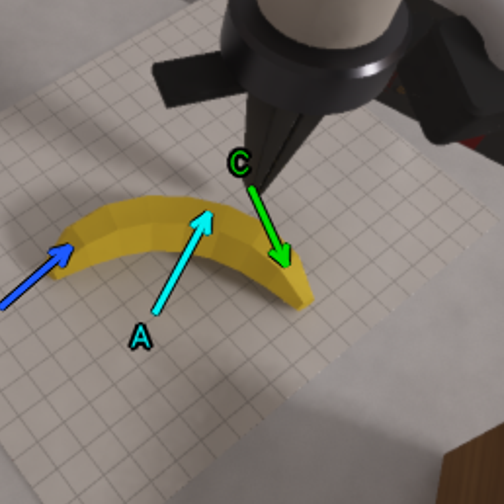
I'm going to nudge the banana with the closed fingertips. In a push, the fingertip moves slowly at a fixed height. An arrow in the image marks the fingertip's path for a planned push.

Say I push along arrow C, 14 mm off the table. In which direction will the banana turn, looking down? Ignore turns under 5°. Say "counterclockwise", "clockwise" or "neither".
clockwise
